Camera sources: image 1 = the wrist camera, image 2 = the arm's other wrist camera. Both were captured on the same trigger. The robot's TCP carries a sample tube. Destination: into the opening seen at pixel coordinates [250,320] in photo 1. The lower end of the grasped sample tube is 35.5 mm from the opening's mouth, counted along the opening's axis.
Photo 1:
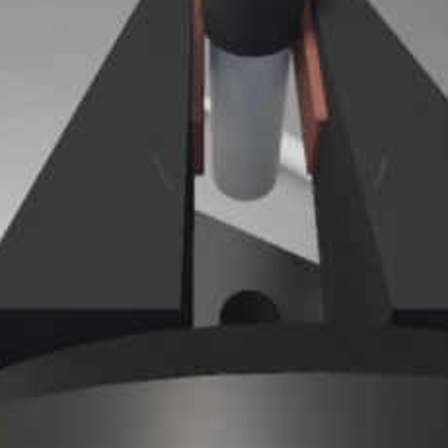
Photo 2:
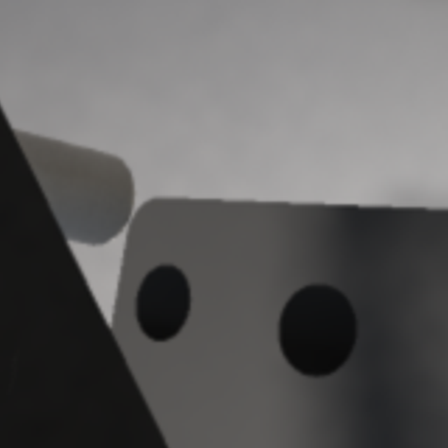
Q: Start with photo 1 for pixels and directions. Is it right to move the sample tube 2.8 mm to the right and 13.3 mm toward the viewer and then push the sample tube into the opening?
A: Yes. It's already straight, so go ahead.

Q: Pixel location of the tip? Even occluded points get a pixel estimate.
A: (244, 174)

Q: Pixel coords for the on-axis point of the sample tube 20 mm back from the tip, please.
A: (247, 112)

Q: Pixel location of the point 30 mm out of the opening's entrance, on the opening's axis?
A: (255, 252)

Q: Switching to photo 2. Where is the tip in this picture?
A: (106, 200)

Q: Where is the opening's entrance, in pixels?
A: (315, 329)

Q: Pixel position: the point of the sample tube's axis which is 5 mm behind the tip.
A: (77, 194)

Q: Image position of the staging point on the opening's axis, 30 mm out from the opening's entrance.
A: (158, 294)

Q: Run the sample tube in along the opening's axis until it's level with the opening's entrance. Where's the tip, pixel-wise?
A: (287, 249)

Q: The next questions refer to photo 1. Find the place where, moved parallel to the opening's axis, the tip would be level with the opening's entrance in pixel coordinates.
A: (241, 261)
